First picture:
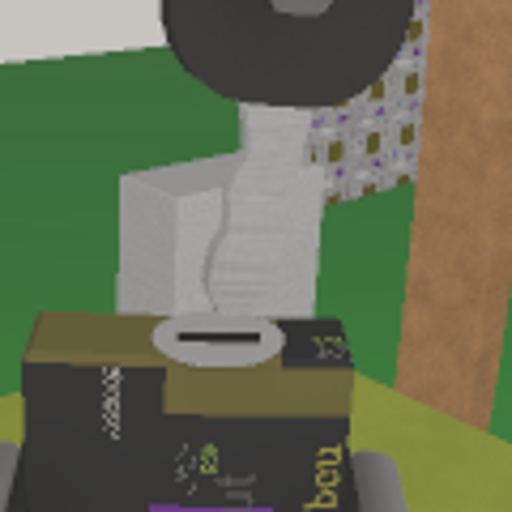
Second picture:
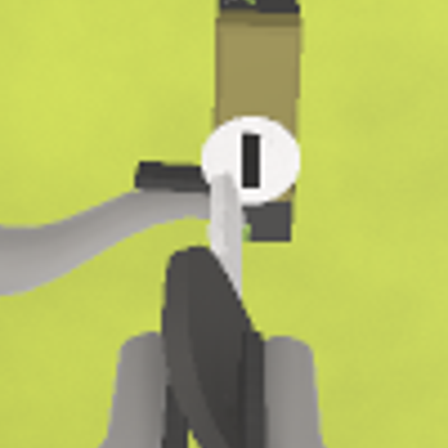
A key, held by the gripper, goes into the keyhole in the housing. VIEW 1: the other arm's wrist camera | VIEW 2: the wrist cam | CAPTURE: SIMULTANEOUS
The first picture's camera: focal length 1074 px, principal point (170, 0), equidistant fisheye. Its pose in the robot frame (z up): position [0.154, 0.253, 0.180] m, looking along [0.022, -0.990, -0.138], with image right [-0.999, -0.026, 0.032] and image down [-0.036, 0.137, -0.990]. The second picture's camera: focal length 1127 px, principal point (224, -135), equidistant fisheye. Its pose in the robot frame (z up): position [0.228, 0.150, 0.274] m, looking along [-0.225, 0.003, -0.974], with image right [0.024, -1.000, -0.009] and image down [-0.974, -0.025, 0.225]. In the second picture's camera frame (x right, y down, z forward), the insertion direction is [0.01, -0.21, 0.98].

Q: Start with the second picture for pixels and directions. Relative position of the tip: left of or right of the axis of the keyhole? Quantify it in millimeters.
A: Left, 3.6 mm
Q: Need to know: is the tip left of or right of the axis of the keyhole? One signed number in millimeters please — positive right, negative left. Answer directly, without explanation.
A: -3.6
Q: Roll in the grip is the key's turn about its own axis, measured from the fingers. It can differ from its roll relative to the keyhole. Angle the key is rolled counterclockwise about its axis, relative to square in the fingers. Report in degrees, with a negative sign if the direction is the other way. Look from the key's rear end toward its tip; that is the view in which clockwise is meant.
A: 23
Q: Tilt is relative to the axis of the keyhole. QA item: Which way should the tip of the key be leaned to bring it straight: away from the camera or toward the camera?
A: The tip should be leaned 9° away from the camera.
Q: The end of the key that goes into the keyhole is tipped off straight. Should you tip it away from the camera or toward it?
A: away
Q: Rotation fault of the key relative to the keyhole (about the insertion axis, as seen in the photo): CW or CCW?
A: CCW
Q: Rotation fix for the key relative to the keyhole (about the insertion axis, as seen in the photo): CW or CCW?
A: CW
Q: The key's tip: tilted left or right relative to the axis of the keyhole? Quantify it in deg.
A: Right, 1 degree
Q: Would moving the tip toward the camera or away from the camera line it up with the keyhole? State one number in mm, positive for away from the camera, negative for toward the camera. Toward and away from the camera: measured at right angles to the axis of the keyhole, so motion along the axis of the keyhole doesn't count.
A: -0.6
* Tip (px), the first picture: (227, 310)
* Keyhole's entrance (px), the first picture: (218, 337)
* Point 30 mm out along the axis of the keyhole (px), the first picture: (226, 70)
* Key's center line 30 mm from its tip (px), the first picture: (286, 33)
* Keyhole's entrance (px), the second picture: (250, 161)
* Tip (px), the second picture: (226, 180)
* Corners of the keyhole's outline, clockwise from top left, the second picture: (242, 132), (261, 133), (258, 188), (240, 188)
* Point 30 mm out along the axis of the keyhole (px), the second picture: (253, 271)
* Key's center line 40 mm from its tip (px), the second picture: (220, 388)
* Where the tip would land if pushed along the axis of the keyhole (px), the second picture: (226, 164)
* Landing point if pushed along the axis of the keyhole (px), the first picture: (225, 352)
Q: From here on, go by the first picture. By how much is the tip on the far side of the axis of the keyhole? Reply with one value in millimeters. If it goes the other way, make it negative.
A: -3.5
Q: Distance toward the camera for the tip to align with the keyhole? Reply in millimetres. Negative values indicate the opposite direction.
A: -3.5
